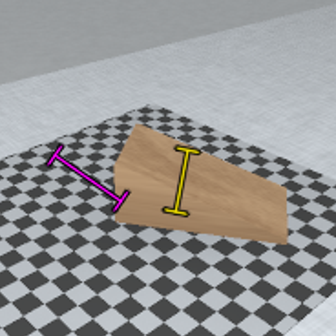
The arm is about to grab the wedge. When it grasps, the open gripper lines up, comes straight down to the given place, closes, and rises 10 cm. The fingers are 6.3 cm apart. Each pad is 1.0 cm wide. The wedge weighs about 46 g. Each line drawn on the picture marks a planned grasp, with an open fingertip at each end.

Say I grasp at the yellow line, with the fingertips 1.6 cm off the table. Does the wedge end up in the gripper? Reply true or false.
true
